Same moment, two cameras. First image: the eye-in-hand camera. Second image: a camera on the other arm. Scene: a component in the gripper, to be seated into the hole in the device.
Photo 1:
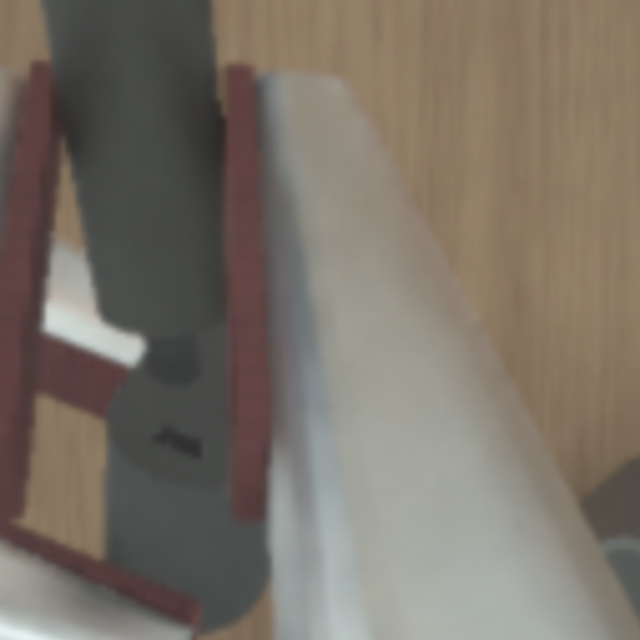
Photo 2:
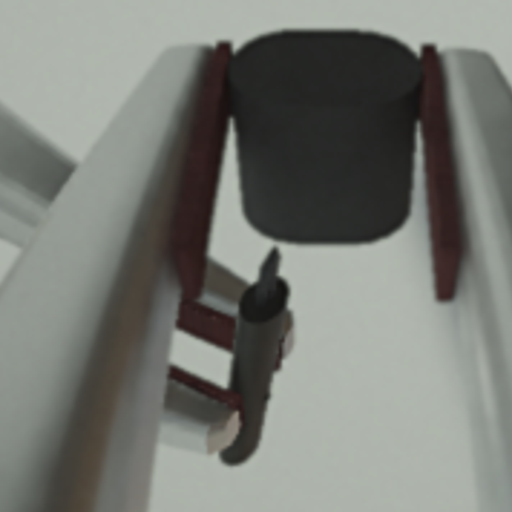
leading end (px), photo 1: (177, 382)
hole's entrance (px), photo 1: (179, 440)
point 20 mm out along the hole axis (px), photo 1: (191, 267)
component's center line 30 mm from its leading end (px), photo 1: (141, 117)
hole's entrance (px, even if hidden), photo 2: (280, 204)
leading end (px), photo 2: (273, 249)
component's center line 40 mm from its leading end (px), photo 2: (244, 416)
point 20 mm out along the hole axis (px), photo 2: (287, 303)
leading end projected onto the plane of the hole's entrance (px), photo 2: (270, 204)
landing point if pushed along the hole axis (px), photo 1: (172, 450)

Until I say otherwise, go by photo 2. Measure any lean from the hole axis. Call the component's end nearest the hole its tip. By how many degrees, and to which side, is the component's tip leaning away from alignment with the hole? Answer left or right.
11 degrees, right

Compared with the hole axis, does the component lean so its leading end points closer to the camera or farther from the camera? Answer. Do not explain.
farther

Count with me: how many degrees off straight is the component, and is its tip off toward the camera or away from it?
2 degrees, away from the camera.

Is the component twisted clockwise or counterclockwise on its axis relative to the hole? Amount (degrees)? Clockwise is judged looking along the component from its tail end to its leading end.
counterclockwise, 24°

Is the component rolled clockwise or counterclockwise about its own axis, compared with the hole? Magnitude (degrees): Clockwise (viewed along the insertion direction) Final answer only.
counterclockwise, 24°

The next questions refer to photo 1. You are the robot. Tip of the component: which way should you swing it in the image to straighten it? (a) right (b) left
b
